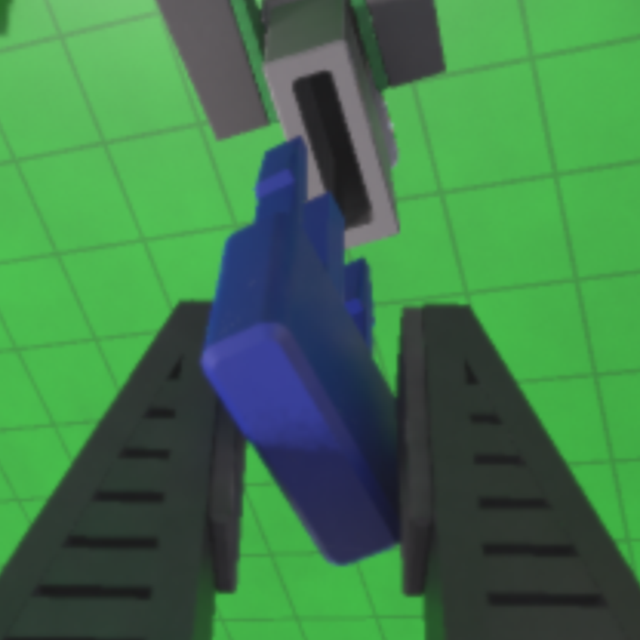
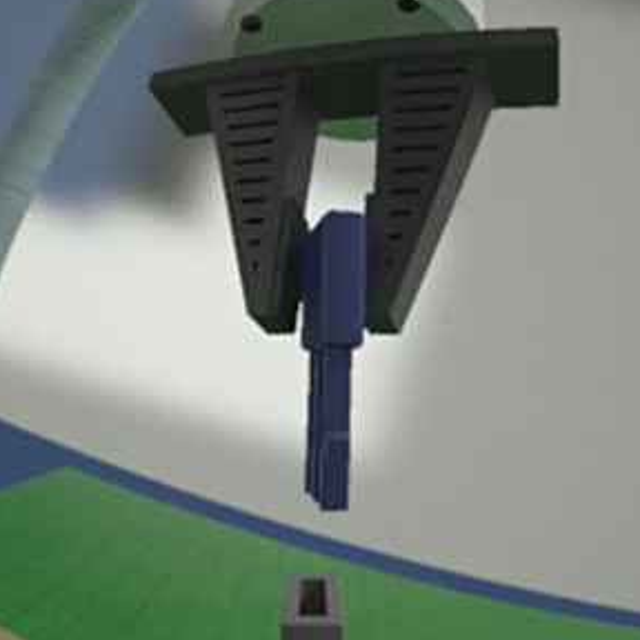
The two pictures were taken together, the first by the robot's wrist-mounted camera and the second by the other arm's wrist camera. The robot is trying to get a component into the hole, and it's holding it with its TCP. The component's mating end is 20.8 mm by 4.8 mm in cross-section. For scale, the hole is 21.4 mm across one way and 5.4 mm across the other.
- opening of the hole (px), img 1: (334, 153)
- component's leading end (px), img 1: (318, 212)
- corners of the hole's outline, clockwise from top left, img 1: (289, 80), (330, 67), (376, 221), (337, 232)
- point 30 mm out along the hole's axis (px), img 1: (338, 246)
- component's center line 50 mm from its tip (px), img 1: (308, 447)
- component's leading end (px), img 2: (324, 501)
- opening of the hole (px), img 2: (312, 596)
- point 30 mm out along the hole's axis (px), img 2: (313, 443)
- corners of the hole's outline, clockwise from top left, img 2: (299, 579), (325, 579), (328, 617), (297, 617)
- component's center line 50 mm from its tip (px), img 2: (332, 233)
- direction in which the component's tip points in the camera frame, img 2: [-0.03, 1.00, -0.09]
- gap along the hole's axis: 19.1 mm
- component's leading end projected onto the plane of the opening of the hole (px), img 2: (324, 597)
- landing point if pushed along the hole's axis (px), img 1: (317, 157)
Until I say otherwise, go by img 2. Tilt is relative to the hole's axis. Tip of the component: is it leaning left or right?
Left.
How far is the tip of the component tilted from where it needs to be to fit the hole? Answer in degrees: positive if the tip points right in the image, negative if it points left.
-2°
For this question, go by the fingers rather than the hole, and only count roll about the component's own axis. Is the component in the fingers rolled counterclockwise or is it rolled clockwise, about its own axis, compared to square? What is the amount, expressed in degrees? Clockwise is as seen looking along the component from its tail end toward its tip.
counterclockwise, 27 deg
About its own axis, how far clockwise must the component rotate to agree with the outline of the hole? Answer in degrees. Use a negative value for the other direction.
10
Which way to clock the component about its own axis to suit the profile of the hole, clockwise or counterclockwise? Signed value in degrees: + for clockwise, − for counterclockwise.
10
